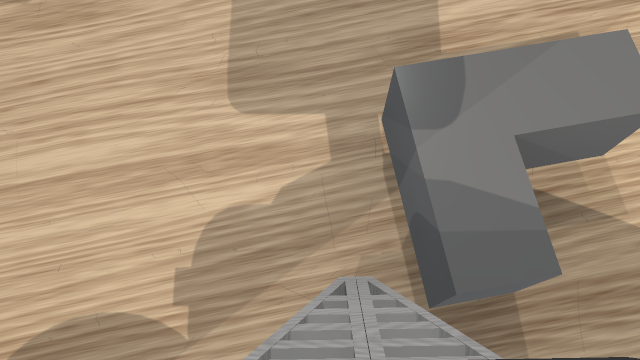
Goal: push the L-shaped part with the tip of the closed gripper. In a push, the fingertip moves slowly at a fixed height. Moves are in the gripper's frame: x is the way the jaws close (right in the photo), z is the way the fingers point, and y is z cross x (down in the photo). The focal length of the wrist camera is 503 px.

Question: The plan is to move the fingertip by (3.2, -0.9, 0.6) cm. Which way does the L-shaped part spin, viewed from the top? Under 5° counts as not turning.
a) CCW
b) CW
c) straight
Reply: a
